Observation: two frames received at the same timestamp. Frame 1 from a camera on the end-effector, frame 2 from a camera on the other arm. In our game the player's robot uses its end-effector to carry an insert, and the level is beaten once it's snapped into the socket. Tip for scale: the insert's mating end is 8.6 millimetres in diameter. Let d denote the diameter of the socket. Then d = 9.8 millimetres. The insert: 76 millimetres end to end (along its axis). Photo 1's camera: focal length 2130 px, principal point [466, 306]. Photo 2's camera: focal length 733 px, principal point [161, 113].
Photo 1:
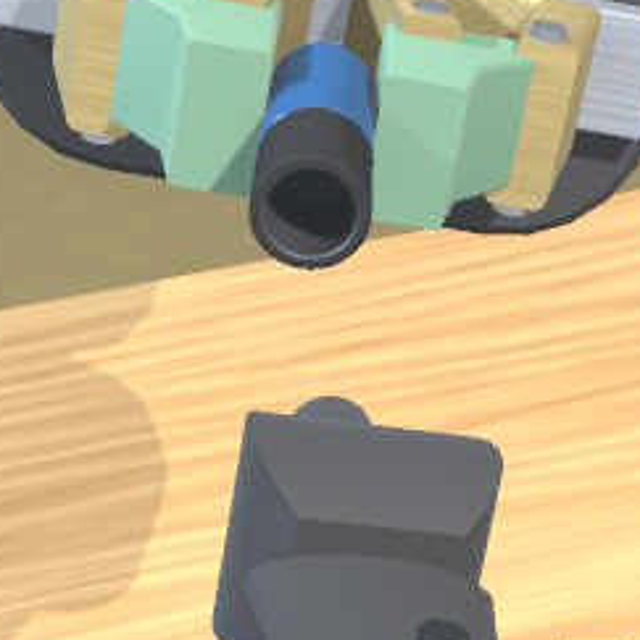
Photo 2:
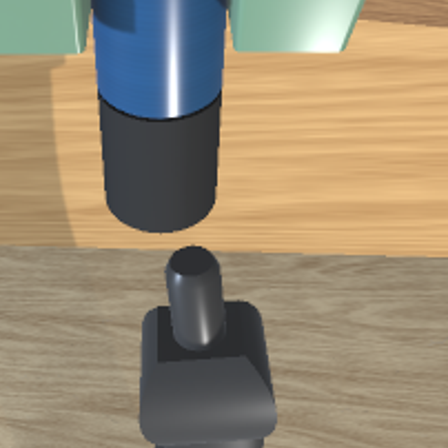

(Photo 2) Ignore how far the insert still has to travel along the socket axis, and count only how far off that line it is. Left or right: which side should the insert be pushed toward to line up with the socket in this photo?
left

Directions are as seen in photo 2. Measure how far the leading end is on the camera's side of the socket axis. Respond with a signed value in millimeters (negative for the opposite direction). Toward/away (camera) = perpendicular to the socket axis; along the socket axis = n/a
-12.1

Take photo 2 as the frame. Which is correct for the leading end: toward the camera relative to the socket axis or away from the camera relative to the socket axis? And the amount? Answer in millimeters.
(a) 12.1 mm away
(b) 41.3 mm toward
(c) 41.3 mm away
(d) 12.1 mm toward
a

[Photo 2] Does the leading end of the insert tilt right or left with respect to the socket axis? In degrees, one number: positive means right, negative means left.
-6

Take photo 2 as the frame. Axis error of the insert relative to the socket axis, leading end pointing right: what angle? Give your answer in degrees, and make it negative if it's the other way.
-6

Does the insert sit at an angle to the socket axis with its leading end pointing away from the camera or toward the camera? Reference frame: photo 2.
Away
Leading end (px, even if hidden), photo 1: [326, 431]
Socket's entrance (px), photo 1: [310, 214]
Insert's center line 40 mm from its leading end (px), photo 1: [376, 615]
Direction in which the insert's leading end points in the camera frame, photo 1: [-0.16, -0.31, 0.94]
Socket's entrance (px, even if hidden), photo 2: [160, 194]
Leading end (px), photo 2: [191, 260]
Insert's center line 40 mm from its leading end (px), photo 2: [211, 427]
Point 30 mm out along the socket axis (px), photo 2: [161, 346]
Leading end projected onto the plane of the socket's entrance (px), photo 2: [195, 130]
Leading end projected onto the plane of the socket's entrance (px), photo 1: [333, 322]

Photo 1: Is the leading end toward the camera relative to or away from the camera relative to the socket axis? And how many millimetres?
Away, 12.3 mm

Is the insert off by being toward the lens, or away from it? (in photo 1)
Away from the lens, 12.3 mm.
